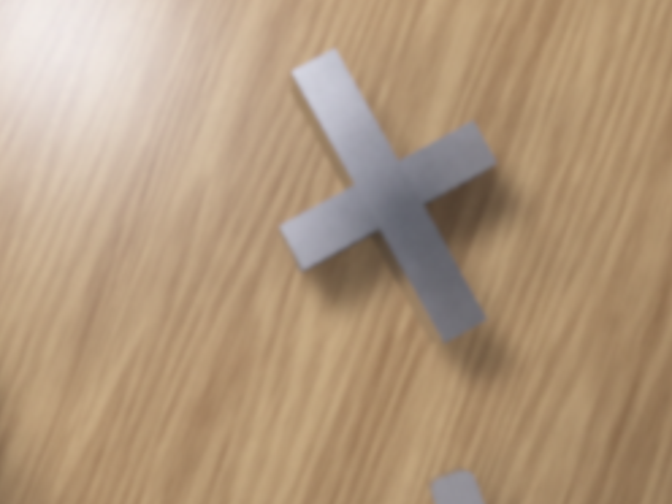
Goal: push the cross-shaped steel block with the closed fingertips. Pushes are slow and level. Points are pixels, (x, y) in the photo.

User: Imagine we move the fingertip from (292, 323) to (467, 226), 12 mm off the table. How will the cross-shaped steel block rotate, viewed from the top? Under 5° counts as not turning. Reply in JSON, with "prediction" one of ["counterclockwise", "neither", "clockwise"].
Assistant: {"prediction": "counterclockwise"}
